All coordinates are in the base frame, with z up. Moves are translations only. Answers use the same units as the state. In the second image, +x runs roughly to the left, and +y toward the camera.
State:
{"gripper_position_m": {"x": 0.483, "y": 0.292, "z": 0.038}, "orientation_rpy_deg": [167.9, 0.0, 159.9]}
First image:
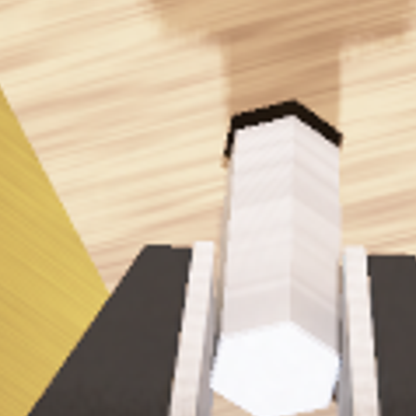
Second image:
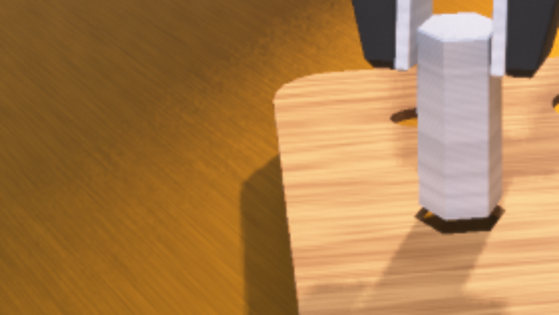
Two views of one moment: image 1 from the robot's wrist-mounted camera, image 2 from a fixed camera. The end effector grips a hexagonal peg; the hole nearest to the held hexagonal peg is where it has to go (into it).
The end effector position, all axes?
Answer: {"x": 0.483, "y": 0.292, "z": 0.038}
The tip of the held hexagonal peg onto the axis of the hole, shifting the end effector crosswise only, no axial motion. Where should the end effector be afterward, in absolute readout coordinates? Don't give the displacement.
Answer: {"x": 0.483, "y": 0.292, "z": 0.038}
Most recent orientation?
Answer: [167.9, 0.0, 159.9]
